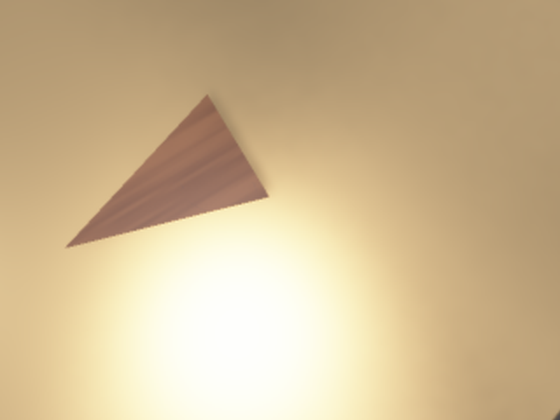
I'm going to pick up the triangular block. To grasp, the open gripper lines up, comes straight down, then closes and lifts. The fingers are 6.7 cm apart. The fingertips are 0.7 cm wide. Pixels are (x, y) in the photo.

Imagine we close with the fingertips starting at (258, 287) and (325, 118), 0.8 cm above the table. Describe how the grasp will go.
The fingers miss it, and close on air.
